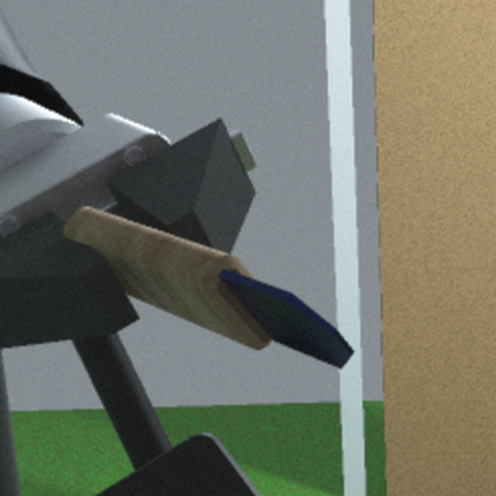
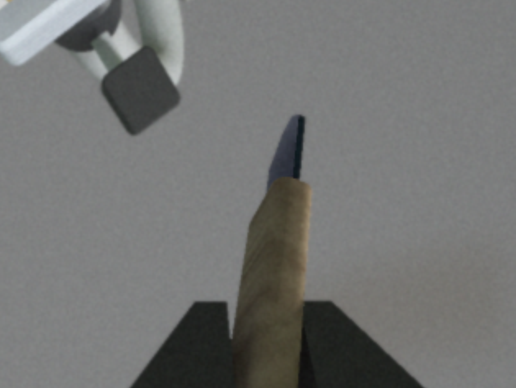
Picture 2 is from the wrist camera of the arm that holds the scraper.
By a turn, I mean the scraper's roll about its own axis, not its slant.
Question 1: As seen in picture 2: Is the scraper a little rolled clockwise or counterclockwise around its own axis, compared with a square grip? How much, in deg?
Clockwise, 15°
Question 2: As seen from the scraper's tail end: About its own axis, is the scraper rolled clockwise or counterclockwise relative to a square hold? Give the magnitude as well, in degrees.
Clockwise, 15°
